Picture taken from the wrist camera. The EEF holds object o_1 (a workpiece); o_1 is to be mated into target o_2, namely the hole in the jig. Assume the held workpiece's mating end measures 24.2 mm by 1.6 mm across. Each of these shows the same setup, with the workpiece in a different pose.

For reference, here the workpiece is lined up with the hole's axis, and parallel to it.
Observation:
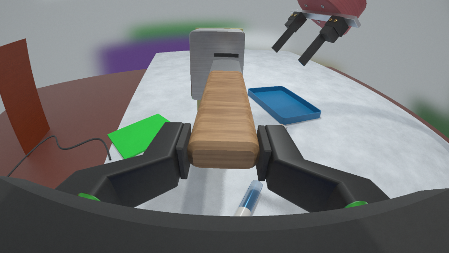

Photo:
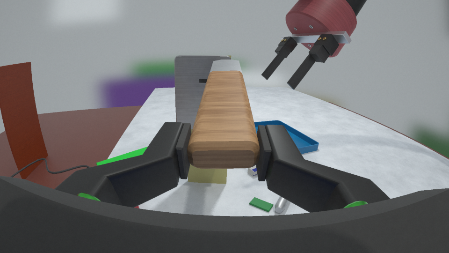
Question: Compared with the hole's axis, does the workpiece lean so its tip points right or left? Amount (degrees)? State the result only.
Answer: 0 degrees
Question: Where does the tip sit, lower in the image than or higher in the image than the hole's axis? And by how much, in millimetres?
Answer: higher, 23 mm
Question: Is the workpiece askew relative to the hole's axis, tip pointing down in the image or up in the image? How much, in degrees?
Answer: up, 11 degrees

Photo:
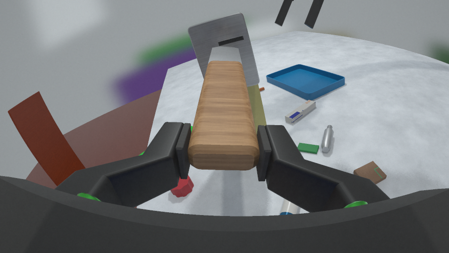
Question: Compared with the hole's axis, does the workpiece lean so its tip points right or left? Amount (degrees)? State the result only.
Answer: 0 degrees
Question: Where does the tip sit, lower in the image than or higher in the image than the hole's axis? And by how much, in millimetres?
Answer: lower, 4 mm
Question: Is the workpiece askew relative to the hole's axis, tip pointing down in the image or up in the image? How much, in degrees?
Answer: up, 6 degrees

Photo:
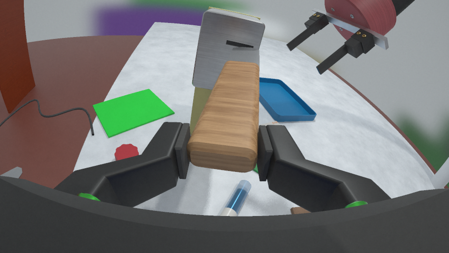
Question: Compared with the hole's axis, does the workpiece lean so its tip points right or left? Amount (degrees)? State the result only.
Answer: right, 7 degrees
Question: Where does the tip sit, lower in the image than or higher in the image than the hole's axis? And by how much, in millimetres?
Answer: lower, 1 mm
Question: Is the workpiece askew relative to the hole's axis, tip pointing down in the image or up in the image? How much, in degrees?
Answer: 0 degrees

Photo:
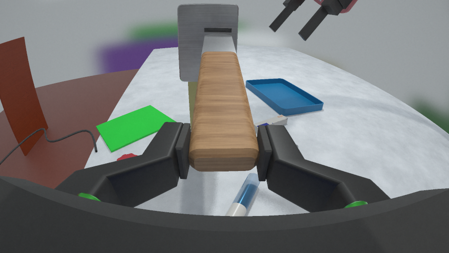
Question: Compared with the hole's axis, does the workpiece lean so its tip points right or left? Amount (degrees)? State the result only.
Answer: left, 3 degrees
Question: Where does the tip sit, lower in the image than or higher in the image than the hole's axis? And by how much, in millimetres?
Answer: lower, 3 mm
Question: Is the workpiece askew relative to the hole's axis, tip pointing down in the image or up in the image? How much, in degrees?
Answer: up, 11 degrees

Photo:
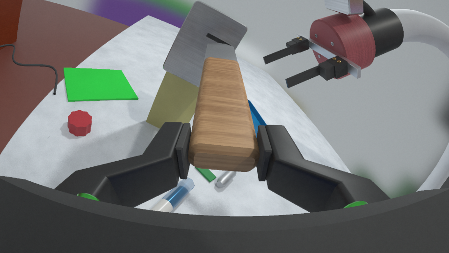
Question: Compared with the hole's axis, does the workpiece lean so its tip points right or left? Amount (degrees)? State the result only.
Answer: left, 2 degrees
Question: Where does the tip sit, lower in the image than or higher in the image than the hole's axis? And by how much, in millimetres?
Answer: lower, 1 mm
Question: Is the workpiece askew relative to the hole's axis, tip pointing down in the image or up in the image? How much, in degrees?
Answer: up, 7 degrees

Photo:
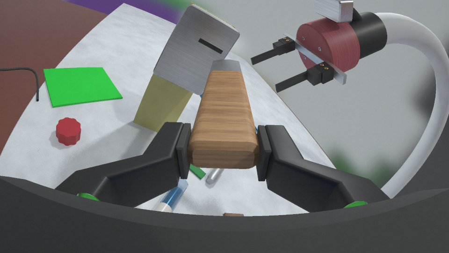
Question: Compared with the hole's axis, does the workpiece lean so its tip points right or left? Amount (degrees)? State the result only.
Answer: right, 5 degrees
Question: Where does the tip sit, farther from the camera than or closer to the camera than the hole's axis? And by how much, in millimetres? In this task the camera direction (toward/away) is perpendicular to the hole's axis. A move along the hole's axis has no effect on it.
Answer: farther, 16 mm
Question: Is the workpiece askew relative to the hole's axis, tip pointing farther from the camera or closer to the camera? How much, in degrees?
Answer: farther, 7 degrees

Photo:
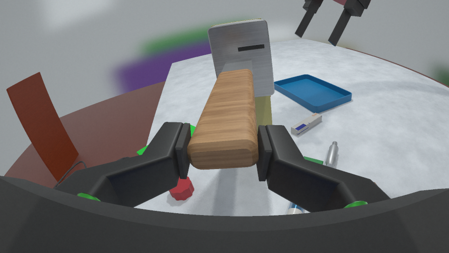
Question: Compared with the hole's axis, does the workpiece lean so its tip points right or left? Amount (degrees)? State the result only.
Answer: right, 3 degrees
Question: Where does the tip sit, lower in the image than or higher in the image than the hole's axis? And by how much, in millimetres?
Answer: lower, 11 mm
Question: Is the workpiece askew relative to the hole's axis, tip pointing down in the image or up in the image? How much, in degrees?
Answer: 0 degrees
